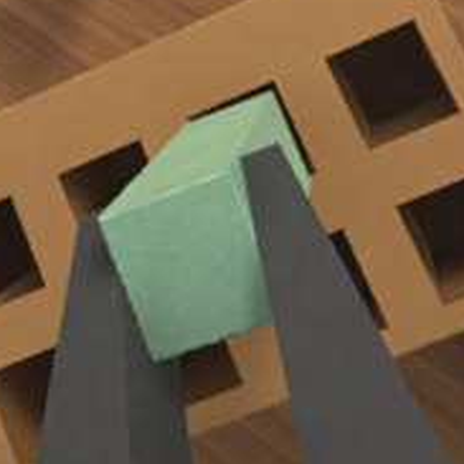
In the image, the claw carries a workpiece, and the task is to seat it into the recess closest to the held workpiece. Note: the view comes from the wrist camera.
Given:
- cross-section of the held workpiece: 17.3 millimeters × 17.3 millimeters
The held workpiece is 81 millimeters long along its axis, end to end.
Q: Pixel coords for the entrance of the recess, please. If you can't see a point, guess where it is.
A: (251, 144)

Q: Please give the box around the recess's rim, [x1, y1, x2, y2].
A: [187, 80, 317, 210]

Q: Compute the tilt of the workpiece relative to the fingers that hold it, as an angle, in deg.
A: 33

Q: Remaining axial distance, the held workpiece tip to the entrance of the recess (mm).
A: Hard to tell when looking along the axis: about 0 to 25 mm. A side view would help.

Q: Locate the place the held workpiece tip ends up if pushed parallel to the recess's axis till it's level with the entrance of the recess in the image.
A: (252, 146)

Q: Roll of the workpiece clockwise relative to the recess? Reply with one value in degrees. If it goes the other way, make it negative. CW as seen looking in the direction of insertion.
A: 2

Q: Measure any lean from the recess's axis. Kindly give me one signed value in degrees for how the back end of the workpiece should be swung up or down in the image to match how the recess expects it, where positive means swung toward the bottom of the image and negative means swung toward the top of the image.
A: -3°

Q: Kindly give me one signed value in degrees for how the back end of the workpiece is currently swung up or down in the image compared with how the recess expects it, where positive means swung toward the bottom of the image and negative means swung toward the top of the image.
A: +3°

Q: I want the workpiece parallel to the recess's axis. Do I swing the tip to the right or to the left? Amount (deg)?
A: 1° right

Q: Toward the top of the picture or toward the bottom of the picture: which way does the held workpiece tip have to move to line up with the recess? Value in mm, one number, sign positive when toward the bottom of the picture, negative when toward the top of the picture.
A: -0.4
